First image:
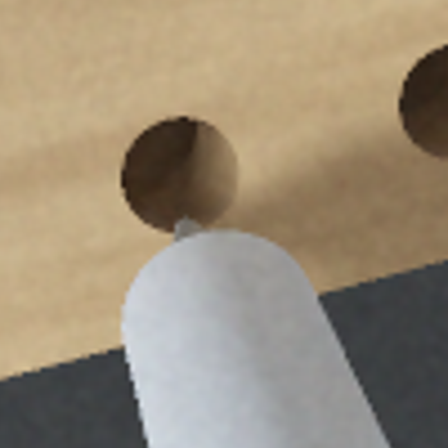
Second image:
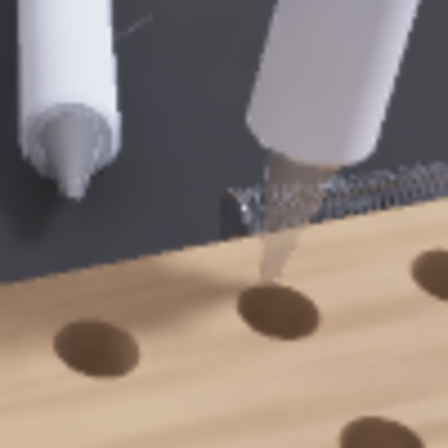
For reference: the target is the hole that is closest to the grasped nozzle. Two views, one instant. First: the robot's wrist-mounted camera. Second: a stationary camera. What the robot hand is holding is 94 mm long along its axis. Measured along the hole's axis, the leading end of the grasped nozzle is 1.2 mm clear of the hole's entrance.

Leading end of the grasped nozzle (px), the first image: (186, 228)
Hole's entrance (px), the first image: (180, 175)
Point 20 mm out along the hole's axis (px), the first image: (224, 230)
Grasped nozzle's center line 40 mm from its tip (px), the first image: (255, 422)
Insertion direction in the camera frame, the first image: [-0.05, -0.22, 0.97]
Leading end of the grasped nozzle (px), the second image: (267, 280)
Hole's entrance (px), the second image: (278, 311)
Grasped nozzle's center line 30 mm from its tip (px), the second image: (328, 65)
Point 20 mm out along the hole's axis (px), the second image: (315, 182)
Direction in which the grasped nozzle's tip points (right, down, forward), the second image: [-0.16, 0.73, 0.67]
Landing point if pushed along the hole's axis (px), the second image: (265, 287)
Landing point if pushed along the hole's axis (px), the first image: (183, 225)
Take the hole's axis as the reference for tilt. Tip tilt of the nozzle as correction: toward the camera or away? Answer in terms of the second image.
As correction, the tip should be tilted 7.0° away from the camera.
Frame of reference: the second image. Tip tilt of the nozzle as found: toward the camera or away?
As found, the tip is tilted 7.0° toward the camera.
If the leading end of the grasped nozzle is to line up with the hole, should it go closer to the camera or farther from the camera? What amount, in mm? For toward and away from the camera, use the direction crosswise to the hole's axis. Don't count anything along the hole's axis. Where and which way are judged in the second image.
Closer, 4 mm
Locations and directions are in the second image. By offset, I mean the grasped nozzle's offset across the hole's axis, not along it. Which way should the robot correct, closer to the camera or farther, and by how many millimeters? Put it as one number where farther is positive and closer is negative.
-4 mm
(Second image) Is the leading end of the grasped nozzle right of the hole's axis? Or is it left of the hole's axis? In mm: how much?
Left, 2 mm
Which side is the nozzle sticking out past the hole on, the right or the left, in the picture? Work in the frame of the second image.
left
